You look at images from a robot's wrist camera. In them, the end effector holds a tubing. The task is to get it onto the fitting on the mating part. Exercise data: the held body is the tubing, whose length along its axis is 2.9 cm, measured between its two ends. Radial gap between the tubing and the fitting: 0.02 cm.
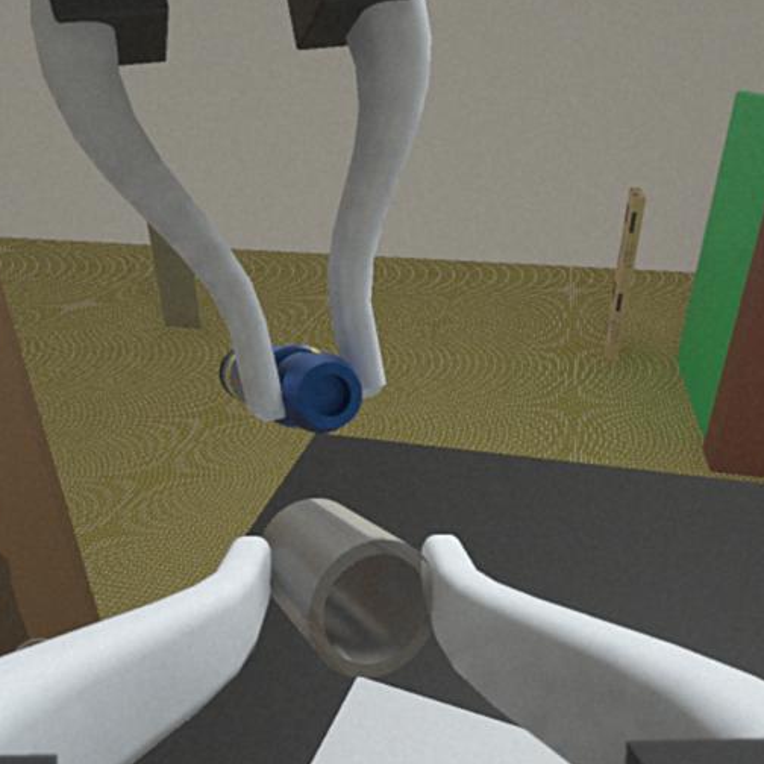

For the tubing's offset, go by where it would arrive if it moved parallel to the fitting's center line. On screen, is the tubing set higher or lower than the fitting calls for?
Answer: lower
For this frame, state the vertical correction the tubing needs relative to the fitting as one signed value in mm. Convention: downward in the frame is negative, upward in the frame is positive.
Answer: +27.8 mm
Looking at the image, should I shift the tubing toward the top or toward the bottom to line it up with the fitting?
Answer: Shift it toward the top of the image.
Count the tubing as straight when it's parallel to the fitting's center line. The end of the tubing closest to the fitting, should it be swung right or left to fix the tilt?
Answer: It should be swung right.
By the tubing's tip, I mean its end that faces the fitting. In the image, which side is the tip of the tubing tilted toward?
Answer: Left
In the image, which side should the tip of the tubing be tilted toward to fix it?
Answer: Right
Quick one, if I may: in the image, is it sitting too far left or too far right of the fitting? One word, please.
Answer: left
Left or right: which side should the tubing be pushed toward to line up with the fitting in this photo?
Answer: right
